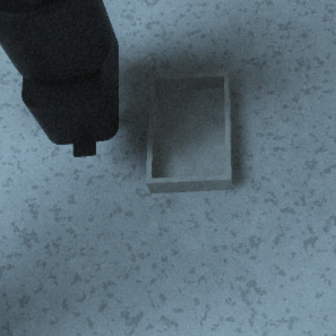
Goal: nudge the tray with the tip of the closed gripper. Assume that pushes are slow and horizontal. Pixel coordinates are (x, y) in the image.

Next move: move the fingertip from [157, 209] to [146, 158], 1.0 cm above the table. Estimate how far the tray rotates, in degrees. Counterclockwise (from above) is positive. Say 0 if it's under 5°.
-24
